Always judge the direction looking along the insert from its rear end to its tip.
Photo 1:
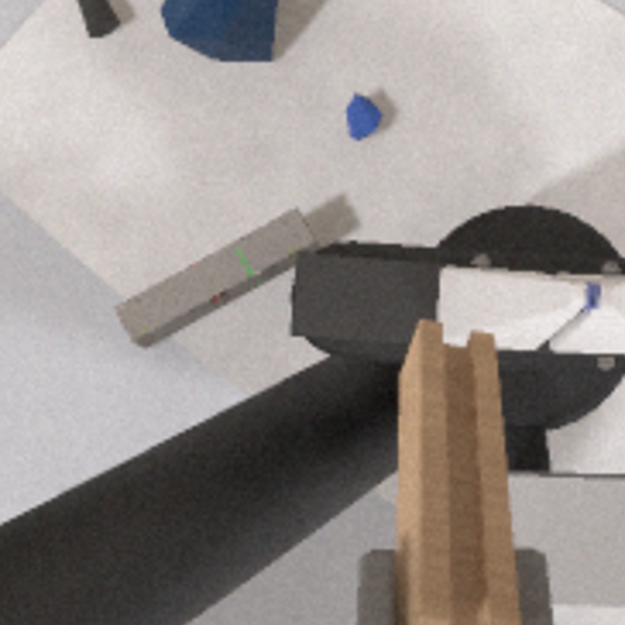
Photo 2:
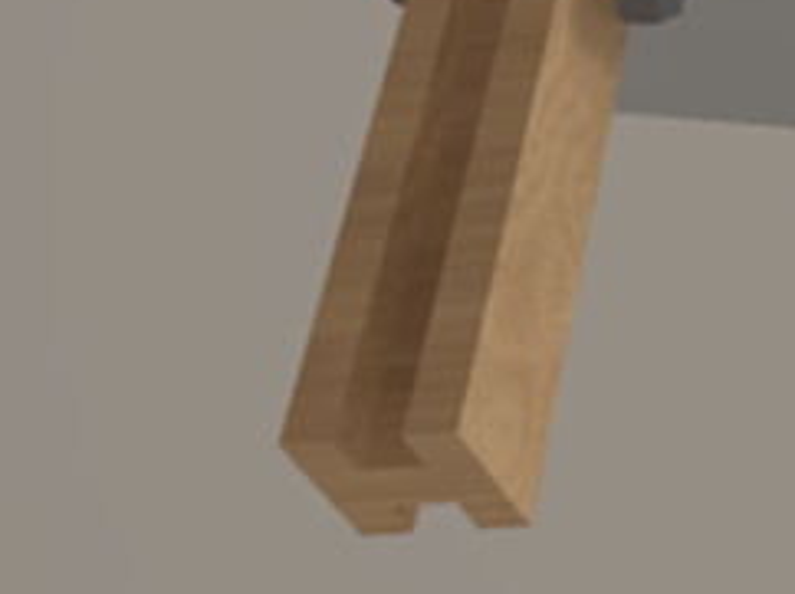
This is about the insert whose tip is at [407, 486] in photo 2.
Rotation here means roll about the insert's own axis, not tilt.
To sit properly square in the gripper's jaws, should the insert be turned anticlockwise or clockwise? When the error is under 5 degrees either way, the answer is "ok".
anticlockwise
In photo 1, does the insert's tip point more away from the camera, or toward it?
away
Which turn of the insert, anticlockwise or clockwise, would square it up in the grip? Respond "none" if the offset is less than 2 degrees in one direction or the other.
anticlockwise
